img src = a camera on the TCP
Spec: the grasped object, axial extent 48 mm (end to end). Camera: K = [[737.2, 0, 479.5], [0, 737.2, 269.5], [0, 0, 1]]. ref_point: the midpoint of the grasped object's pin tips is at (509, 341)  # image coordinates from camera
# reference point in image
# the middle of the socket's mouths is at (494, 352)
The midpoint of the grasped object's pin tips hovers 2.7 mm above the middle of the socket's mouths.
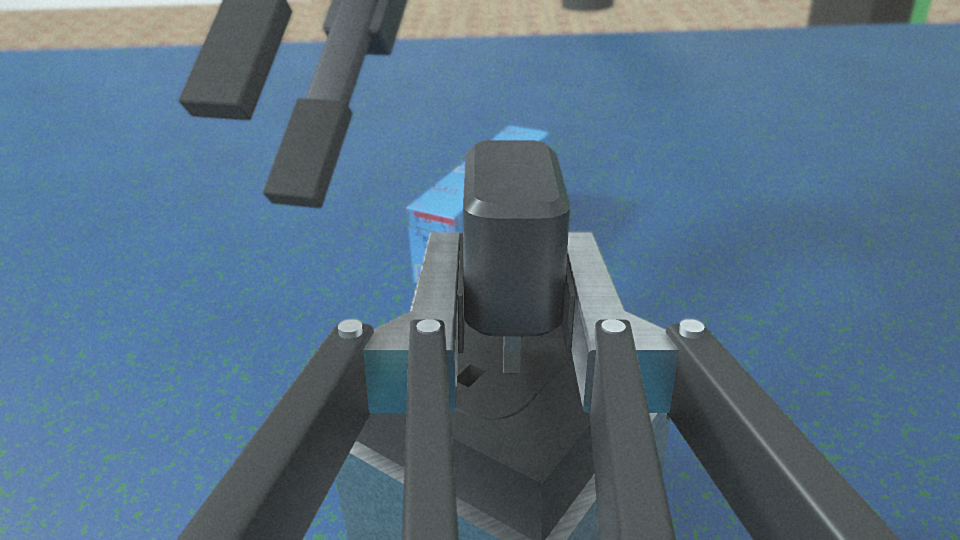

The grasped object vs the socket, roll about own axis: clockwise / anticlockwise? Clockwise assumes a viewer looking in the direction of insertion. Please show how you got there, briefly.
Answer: Across its tip, its midline runs from (502, 341) to (517, 341)
Matched to the socket, that would run from (503, 339) to (516, 344)
So it's rolled about 36° anticlockwise
=> Anticlockwise
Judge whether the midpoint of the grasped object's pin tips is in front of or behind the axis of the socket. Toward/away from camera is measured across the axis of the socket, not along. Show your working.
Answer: Tip at (509, 341), socket at (494, 352)
Gap along the axis ≈ 2.7 mm
Pushed straight in, it lands at (509, 349)
Its miss has a component of 2.3 px away from the viewer
Scale that way ≈ 2.4 px/mm
Offset = 2.3 / 2.4 = 1.0 mm
=> Behind
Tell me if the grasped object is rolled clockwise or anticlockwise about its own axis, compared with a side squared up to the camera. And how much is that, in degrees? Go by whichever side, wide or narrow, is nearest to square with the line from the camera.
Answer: Anticlockwise, 3°
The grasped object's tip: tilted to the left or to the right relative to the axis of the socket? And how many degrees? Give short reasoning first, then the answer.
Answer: Tip at (509, 341)
30 mm back along its center line: (512, 239)
If it were straight, that would be at (507, 243)
The difference has a component of 4.7 px to the right
At about 4.13 px/mm, that's 4.7 / 4.13 = 1.1 mm
Its upper end leans asin(1.1 / 30) = 2° that way, so its tip points to the left
=> Left, 2°
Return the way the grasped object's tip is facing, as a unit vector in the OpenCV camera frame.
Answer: [0.00, 0.88, 0.48]
